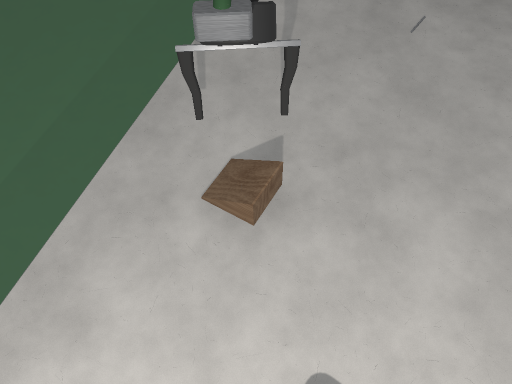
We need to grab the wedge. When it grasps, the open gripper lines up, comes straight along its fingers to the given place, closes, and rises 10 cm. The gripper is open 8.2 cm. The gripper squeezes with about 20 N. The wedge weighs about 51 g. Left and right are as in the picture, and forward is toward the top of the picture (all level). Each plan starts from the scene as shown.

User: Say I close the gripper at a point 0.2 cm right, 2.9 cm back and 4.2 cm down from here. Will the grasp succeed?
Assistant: No

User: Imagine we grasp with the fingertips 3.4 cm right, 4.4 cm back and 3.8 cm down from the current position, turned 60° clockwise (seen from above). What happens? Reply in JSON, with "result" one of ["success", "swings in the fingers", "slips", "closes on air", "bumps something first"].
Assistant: {"result": "slips"}

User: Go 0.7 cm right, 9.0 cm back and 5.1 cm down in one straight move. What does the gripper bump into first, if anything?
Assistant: The wedge
